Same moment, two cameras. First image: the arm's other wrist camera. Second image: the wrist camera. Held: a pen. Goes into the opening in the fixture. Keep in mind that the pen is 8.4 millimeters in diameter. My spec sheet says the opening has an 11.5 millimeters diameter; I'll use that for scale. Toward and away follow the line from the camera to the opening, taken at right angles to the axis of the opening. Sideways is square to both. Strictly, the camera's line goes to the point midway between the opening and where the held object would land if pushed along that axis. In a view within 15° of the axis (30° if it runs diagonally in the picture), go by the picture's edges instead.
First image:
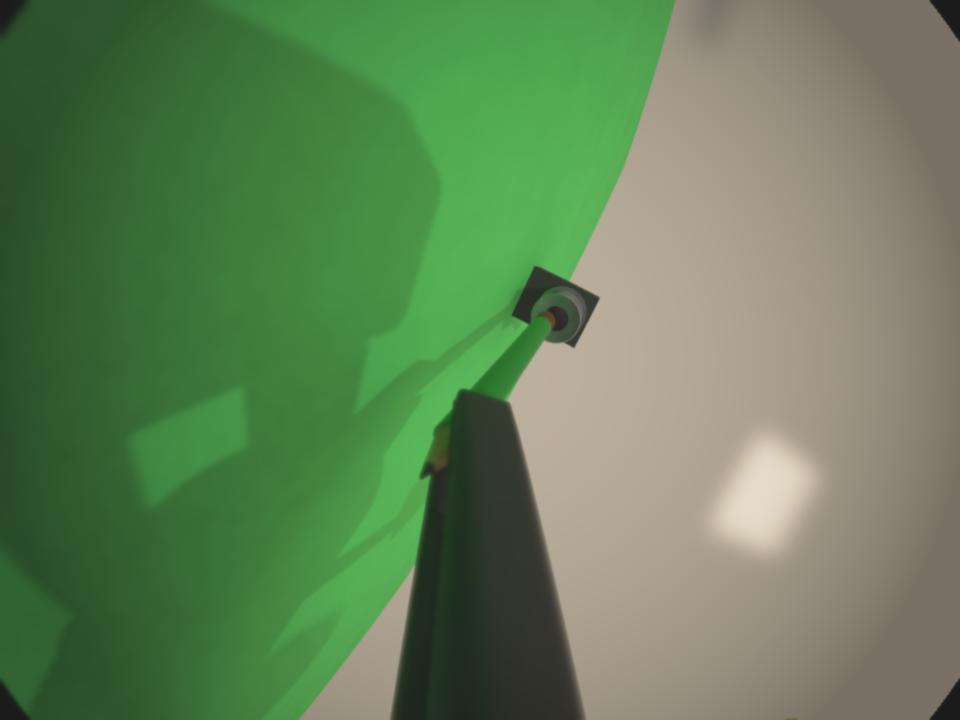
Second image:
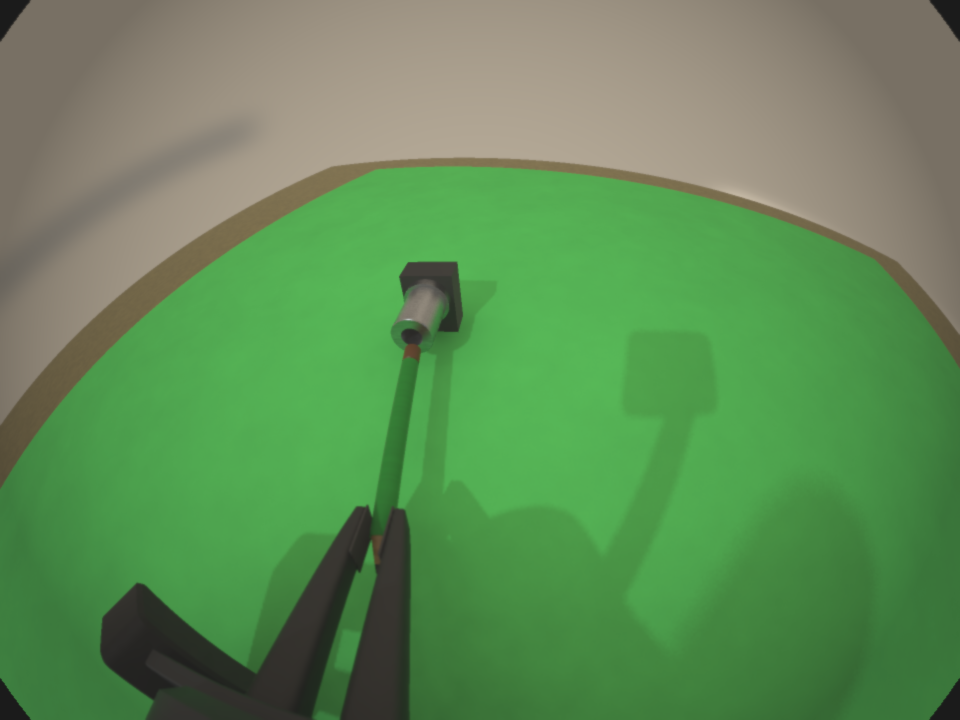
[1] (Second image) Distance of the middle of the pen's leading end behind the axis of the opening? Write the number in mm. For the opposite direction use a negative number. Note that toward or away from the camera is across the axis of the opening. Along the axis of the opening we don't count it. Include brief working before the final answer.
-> Leading end at [413, 348], opening at [411, 337]
Gap along the axis ≈ 5.1 mm
Pushed straight in, it lands at [415, 342]
Its miss has a component of 3.1 px away from the viewer
Scale that way ≈ 1.42 px/mm
Offset = 3.1 / 1.42 = 2.2 mm
So: 2.2
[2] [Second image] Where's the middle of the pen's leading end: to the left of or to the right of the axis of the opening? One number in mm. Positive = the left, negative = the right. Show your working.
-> Leading end at [413, 348], opening at [411, 337]
Gap along the axis ≈ 5.1 mm
Pushed straight in, it lands at [415, 342]
Its miss has a component of 5.8 px to the right
Scale that way ≈ 1.96 px/mm
Offset = 5.8 / 1.96 = 3.0 mm
So: -3.0
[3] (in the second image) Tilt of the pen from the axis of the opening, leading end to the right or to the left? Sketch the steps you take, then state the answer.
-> Leading end at [413, 348]
50 mm back along its center line: [397, 430]
If it were straight, that would be at [382, 429]
The difference has a component of 15.1 px to the right
At about 2.44 px/mm, that's 15.1 / 2.44 = 6.2 mm
Its tail end leans asin(6.2 / 50) = 7° that way, so its leading end points to the left
So: left
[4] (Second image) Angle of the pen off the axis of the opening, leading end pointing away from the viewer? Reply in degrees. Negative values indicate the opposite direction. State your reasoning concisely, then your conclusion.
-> If it were straight, the pen would be seen about 45° from end-on
It's seen about 42° from end-on
Its tail end leans 45 - 42 = 3° toward the viewer, so its leading end points away from the viewer
So: 3
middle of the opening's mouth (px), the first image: [555, 318]
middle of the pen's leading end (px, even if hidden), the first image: [546, 320]
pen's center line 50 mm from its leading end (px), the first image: [515, 359]
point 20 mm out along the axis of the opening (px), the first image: [550, 325]
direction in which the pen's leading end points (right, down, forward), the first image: [0.36, -0.35, 0.87]
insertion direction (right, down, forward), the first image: [0.30, -0.23, 0.92]
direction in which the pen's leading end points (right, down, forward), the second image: [0.00, -0.68, 0.73]
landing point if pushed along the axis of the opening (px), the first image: [547, 318]
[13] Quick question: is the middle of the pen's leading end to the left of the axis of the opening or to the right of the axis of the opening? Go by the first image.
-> left
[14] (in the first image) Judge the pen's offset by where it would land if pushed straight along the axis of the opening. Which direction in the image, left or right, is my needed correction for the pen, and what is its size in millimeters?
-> Right, 3.7 mm
